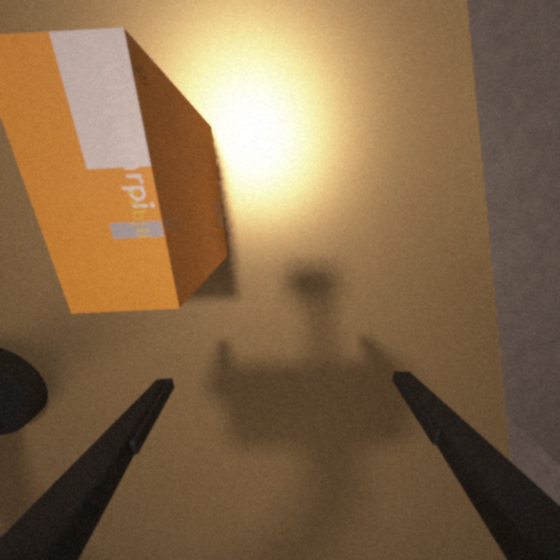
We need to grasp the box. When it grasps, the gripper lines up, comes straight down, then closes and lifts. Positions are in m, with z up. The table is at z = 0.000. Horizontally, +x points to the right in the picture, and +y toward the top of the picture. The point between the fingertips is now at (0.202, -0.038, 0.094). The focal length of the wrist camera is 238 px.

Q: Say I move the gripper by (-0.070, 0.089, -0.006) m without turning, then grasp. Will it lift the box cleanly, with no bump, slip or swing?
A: Yes.

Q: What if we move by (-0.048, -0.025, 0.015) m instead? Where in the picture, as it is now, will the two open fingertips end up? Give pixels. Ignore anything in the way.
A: (63, 450) and (296, 443)

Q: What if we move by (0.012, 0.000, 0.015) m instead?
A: (187, 407) and (435, 399)
